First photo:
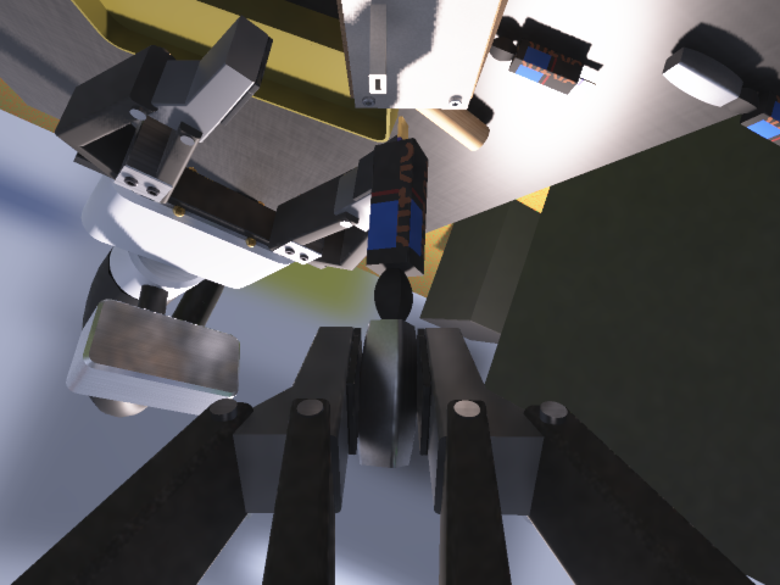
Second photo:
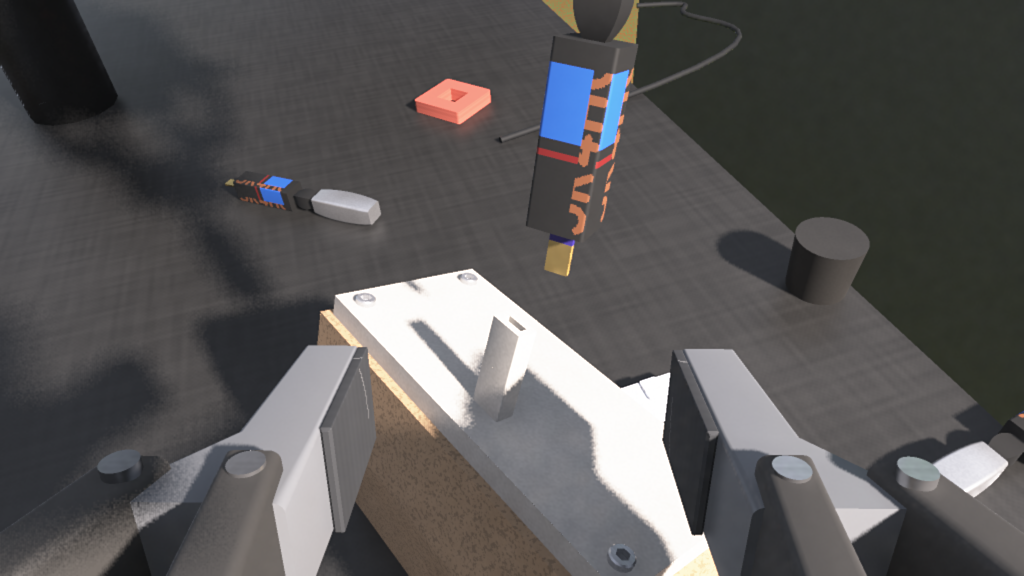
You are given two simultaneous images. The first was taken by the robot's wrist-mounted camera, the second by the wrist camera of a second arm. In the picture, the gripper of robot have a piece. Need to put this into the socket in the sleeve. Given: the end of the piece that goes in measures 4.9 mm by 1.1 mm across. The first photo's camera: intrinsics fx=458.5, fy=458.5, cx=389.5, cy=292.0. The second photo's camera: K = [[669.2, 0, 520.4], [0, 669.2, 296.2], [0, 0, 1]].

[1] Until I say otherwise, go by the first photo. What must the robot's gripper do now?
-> Tilt the piece's rear end 2.7° right and 5.1° to the far side, pivoting on its tip. Roll it 23.8° clockwise, as seen from its rear end. Shift the piece 7.4 mm left and 0.6 mm to the near side. Then slide it straight in.

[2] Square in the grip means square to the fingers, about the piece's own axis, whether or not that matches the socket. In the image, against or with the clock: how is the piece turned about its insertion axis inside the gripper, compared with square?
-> against the clock

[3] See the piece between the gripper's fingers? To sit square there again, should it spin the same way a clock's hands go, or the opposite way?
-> It should spin the same way as a clock's hands, by 23.7°.

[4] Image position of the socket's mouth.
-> (377, 84)

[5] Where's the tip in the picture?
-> (403, 121)

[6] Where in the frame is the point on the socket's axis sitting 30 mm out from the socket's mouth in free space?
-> (376, 184)

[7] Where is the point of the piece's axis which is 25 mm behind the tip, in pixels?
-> (399, 202)

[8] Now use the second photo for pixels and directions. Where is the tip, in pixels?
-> (556, 272)

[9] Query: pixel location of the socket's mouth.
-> (515, 323)

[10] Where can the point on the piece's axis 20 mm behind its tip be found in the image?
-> (573, 176)

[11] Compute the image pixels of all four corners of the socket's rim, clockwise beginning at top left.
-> (503, 316), (509, 315), (527, 329), (520, 331)

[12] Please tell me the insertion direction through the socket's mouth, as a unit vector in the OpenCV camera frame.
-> [-0.22, 0.85, 0.48]

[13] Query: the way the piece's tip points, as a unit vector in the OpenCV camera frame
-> [-0.13, 0.88, 0.46]

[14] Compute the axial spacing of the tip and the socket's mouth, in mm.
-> 10.9 mm

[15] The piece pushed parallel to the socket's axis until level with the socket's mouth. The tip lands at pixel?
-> (543, 317)

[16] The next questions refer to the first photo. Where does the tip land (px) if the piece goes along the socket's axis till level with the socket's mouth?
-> (403, 85)

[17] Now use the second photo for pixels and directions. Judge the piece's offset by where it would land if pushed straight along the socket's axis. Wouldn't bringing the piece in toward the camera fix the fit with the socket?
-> Yes

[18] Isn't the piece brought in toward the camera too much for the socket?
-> No
